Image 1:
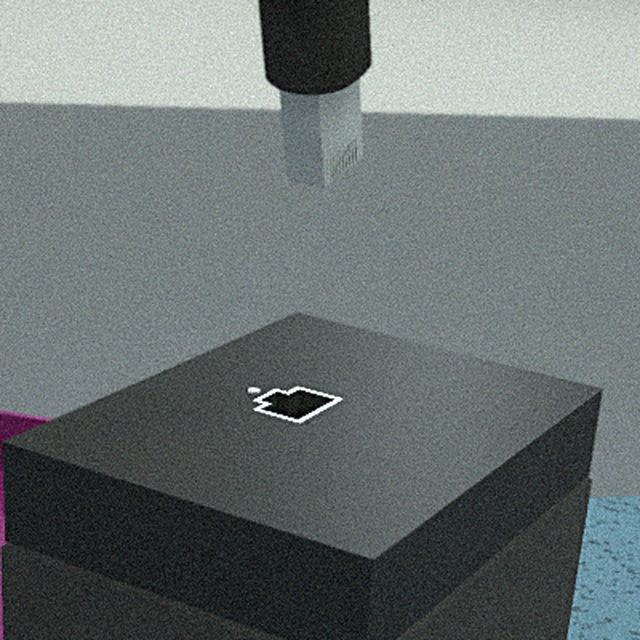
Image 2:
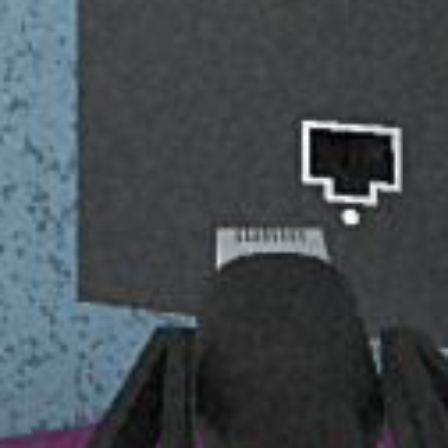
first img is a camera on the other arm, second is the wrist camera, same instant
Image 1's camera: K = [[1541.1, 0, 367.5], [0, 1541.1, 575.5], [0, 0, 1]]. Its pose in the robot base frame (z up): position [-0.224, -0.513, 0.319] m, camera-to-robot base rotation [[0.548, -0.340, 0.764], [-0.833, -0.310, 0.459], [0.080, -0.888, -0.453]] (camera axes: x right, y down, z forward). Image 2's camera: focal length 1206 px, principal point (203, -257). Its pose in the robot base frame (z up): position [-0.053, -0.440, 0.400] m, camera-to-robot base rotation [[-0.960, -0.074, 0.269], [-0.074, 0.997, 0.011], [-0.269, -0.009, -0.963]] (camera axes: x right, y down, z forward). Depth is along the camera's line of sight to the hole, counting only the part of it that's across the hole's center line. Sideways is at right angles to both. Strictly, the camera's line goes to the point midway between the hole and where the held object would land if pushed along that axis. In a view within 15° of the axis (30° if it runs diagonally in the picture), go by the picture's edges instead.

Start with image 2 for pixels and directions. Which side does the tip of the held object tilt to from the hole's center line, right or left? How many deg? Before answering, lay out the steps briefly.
Tip at (268, 257)
30 mm back along its center line: (287, 399)
If it were straight, that would be at (194, 394)
The difference has a component of 85.4 px right
At about 11.89 px/mm, that's 85.4 / 11.89 = 7.2 mm
Its tail end leans asin(7.2 / 30) = 14° that way, so its tip points left
Answer: 14° left
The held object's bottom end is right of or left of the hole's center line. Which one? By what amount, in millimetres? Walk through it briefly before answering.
Tip at (268, 257), hole at (350, 155)
Gap along the axis ≈ 37.0 mm
Pushed straight in, it lands at (325, 152)
Its miss has a component of 23.9 px left
Scale that way ≈ 7.32 px/mm
Offset = 23.9 / 7.32 = 3.3 mm
Answer: 3.3 mm left
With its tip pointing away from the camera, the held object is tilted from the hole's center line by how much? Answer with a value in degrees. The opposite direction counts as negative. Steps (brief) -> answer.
Tip at (268, 257)
30 mm back along its center line: (287, 399)
If it were straight, that would be at (194, 394)
The difference has a component of 40.3 px closer to the camera
At about 10.75 px/mm, that's 40.3 / 10.75 = 3.7 mm
Its tail end leans asin(3.7 / 30) = 7° that way, so its tip points farther from the camera
Answer: 7
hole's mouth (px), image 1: (298, 404)
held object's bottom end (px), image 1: (325, 168)
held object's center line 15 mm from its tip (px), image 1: (319, 73)
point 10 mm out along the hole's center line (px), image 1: (302, 344)
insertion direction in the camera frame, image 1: [-0.08, 0.89, 0.45]
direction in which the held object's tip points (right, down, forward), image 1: [0.05, 0.75, 0.65]
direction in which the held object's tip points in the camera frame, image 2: [0.00, 0.02, 1.00]
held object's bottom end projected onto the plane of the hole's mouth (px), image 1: (310, 398)
